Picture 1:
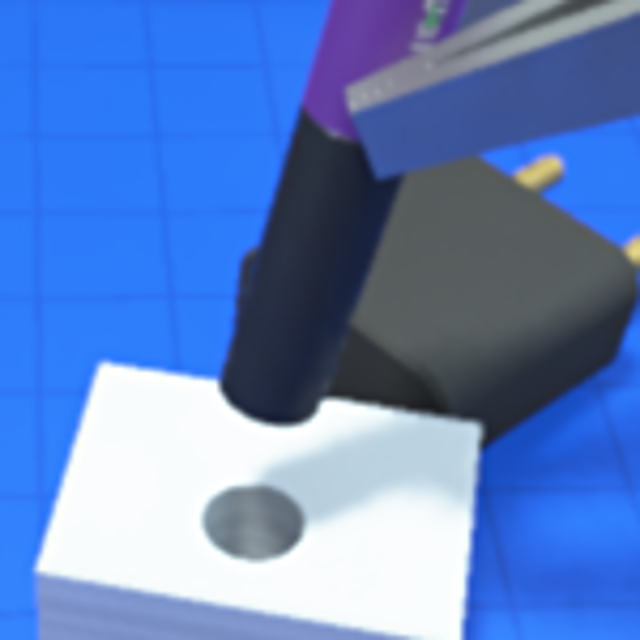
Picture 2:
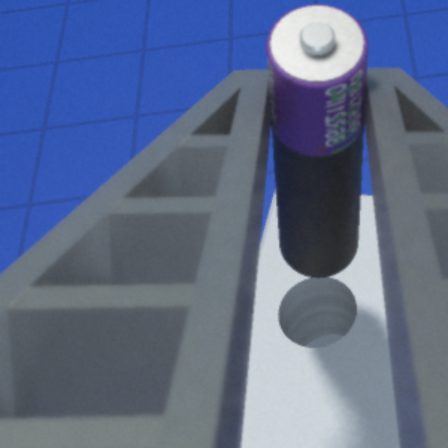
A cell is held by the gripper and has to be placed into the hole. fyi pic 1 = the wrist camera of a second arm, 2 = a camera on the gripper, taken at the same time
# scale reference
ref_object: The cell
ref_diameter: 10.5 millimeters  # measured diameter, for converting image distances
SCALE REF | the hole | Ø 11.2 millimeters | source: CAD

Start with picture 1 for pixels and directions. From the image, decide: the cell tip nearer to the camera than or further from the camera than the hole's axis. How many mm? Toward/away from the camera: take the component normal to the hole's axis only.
further, 2.3 mm
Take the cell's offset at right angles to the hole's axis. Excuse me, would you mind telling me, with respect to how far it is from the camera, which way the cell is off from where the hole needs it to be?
Too far from the camera
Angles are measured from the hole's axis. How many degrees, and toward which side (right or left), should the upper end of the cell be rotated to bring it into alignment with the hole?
8° to the left
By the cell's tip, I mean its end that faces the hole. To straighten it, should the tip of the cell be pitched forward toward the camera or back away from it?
The tip should be pitched back away from the camera.
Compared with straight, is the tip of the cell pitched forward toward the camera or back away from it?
The tip is pitched forward toward the camera.
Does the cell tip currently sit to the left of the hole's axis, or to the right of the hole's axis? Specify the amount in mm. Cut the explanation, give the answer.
left, 0.3 mm
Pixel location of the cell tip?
(268, 397)
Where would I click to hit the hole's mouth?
(253, 522)
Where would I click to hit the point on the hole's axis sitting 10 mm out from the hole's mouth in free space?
(262, 456)
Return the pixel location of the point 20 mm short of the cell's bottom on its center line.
(326, 220)
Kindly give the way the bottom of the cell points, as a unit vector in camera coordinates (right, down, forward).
[-0.18, 0.69, 0.71]
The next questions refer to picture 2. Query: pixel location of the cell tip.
(318, 241)
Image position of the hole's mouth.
(317, 311)
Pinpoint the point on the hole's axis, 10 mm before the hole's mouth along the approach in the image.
(307, 269)
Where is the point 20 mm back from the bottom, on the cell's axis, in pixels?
(318, 163)
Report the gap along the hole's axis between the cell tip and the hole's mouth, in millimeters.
16.0 mm
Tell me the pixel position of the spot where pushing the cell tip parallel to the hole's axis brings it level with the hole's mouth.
(333, 310)
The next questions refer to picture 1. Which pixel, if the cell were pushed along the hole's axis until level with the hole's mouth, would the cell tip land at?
(253, 506)
